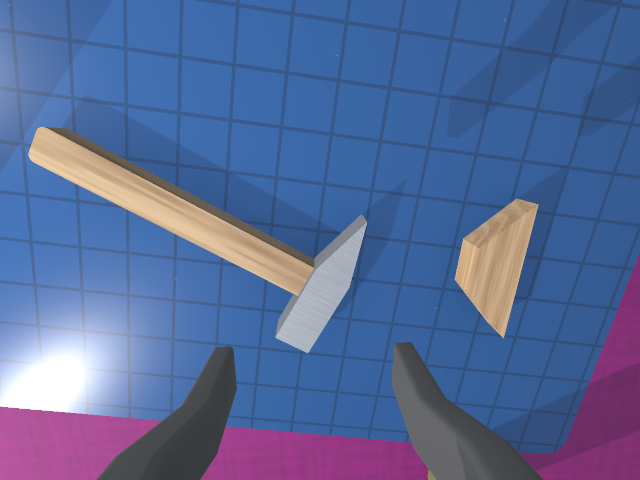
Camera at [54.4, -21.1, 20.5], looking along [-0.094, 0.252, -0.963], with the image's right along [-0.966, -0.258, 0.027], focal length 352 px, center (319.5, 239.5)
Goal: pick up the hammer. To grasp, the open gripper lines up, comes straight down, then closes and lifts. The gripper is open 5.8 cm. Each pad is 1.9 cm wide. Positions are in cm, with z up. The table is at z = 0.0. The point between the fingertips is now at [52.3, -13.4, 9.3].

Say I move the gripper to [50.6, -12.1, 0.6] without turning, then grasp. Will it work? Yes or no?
No
